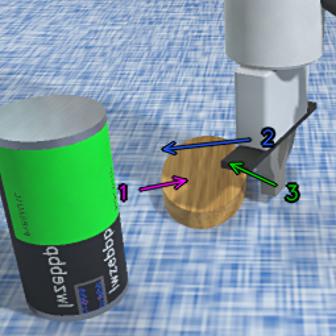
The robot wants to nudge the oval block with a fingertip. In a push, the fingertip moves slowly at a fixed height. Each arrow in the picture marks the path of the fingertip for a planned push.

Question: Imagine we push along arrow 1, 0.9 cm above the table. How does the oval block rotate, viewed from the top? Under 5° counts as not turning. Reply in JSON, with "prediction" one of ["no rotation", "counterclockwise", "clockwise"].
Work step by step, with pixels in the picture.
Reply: The push goes from (140, 189) to (185, 180).
In the picture, it goes mostly right.
The center of mass is at (204, 177).
The push's line passes through the center of mass.
Pushing right, through the center of mass, slides it with almost no turn.
Answer: {"prediction": "no rotation"}
